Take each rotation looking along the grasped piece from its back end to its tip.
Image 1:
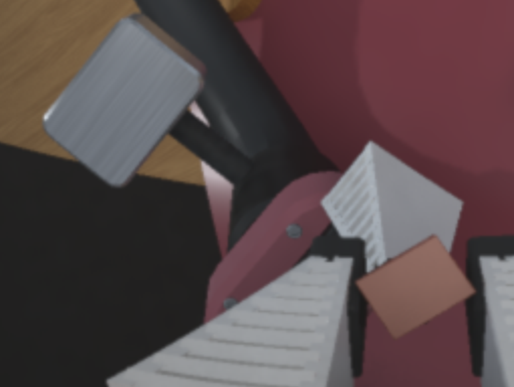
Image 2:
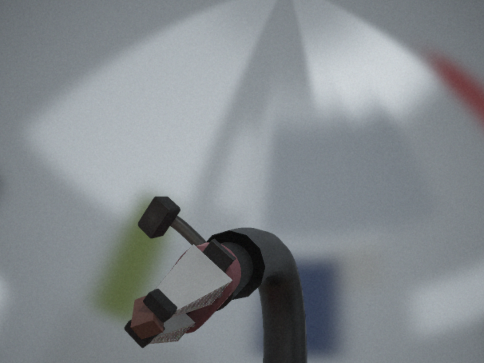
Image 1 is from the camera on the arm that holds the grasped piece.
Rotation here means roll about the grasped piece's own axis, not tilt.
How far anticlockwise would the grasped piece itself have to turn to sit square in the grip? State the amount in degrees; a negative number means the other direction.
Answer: -32
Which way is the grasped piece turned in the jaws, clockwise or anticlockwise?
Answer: Anticlockwise
